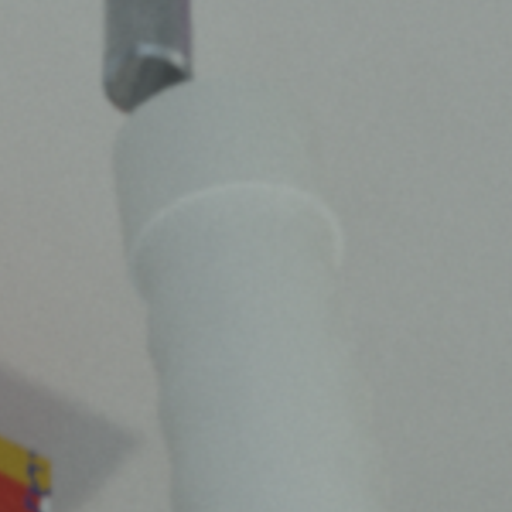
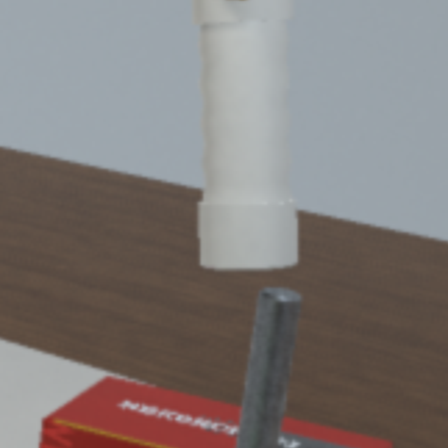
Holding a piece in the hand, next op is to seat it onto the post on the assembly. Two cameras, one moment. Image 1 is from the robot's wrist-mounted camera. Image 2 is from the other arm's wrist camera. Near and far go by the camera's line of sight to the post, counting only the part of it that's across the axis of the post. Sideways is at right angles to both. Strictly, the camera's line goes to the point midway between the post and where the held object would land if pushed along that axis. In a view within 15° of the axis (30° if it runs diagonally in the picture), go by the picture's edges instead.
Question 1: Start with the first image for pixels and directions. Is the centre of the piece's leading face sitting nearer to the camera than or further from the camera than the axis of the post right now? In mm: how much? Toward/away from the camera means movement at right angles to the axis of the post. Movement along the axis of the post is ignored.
2.9 mm further

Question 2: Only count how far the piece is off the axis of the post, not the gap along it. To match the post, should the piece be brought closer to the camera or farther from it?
Closer

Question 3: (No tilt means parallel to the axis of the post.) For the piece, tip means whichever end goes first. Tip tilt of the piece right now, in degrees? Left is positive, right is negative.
+6°

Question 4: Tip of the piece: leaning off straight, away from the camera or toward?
Toward

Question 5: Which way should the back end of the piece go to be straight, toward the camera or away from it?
Toward the camera, by 9°.

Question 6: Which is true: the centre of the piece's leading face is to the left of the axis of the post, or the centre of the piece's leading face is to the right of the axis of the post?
right

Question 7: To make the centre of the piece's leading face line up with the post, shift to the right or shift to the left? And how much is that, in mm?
4.7 mm left
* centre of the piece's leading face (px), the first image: (215, 147)
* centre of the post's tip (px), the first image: (148, 86)
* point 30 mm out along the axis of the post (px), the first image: (149, 369)
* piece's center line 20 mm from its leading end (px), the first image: (256, 367)
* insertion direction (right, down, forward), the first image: [-0.01, -0.54, 0.84]
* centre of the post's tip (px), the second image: (280, 292)
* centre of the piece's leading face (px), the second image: (248, 264)
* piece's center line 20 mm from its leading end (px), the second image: (245, 142)
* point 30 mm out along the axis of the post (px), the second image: (308, 109)
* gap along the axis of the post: 3.6 mm
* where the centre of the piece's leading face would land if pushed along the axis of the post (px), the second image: (245, 286)
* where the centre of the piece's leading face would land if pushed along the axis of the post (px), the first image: (214, 117)
